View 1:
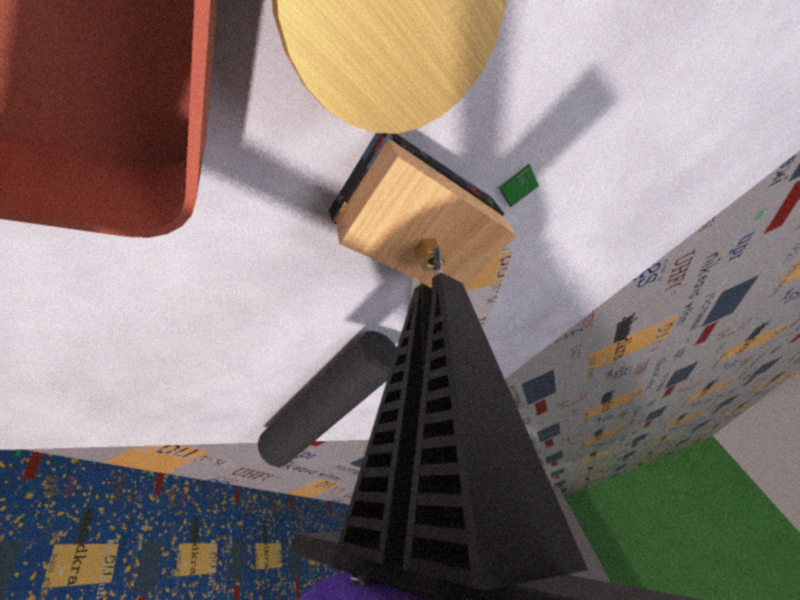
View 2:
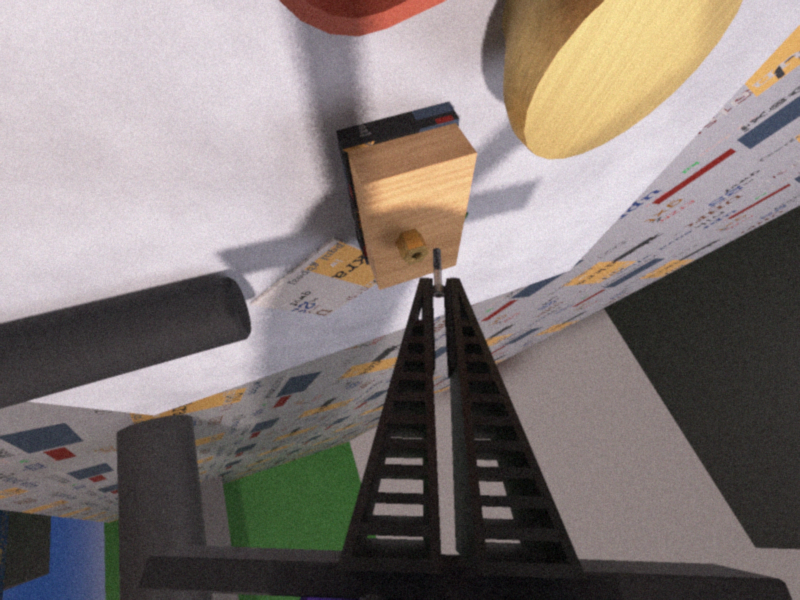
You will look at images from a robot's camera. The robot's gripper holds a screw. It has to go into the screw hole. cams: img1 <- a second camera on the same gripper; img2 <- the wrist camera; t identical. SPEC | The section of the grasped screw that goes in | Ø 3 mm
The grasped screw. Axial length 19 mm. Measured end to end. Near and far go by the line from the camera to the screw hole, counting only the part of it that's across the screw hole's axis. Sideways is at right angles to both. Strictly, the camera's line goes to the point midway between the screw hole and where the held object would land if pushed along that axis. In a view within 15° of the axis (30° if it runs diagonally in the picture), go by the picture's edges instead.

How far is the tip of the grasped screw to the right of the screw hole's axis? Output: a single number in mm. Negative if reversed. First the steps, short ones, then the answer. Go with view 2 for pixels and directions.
Tip at [436, 249], screw hole at [416, 256]
Gap along the axis ≈ 3.1 mm
Pushed straight in, it lands at [433, 243]
Its miss has a component of 20.7 px right
Scale that way ≈ 2.71 px/mm
Offset = 20.7 / 2.71 = 7.6 mm
Final answer: 7.6
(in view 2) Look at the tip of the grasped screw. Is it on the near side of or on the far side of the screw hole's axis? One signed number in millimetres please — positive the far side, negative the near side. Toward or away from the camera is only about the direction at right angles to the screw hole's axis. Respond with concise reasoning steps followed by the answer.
View 2: tip at [436, 249], screw hole at [416, 256]
View 1: tip at [436, 249], screw hole at [432, 262]
Let g be the gap along the axis, d the offset away from view 2's camera, and s the offset to the right in view 2
s ≈ 7.6 mm
In view 2 it looks 1.1 mm out along the axis: 0.83 g + 0.55 d - 0.02 s = 1.1
In view 1 it looks 3.1 mm across the axis (right is positive): 0.76 d + 0.65 s = 3.1
Solving: g = 3.1 mm, d = -2.4 mm
Final answer: -2.4
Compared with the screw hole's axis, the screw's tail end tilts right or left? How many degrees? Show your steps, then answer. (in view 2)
Tip at [436, 249]
10 mm back along its center line: [437, 272]
If it were straight, that would be at [447, 271]
The difference has a component of 9.8 px left
At about 2.9 px/mm, that's 9.8 / 2.9 = 3.4 mm
Its tail end leans asin(3.4 / 10) = 20° that way, so its tip points right
Final answer: 20 deg left
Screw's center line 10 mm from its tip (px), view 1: [437, 272]
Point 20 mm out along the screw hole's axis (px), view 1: [448, 297]
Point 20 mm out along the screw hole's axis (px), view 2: [437, 299]
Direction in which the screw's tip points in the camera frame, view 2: [0.03, -0.87, 0.49]
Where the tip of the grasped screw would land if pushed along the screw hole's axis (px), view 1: [434, 244]
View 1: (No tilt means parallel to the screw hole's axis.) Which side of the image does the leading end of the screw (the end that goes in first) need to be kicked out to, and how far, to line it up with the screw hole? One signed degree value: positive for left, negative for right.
17°
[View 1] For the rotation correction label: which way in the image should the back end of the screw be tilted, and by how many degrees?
Right, 17°
